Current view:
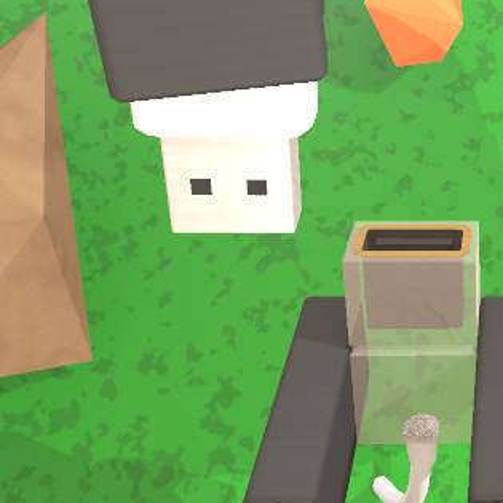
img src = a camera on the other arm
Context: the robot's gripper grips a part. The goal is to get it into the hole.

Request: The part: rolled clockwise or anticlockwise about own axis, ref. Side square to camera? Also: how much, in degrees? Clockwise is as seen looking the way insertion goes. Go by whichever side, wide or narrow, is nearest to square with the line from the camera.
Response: 15.8 degrees clockwise
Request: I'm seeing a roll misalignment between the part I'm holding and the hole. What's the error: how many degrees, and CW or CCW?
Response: 3.5° CCW
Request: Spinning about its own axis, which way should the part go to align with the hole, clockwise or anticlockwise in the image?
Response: It should go clockwise.
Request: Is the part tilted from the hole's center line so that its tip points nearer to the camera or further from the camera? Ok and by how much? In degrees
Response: 2.0 degrees further
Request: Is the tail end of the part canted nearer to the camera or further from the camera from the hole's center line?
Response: Nearer
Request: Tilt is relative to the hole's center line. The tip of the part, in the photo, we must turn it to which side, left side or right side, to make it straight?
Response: right
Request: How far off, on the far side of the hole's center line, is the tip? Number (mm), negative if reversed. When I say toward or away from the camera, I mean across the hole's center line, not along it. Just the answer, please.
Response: -10.2
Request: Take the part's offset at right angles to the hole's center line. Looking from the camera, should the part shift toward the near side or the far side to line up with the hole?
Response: Far side
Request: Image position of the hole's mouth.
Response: (413, 240)
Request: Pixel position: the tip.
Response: (239, 221)
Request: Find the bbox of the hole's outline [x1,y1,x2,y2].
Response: [361, 229, 463, 251]
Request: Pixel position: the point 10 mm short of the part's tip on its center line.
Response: (231, 138)
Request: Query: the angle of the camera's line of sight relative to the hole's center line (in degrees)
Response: 55.6
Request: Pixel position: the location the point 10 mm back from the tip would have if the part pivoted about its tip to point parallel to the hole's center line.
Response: (227, 136)
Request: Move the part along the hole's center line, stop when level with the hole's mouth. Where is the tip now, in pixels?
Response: (251, 316)
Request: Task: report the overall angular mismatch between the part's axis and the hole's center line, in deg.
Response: 3.0
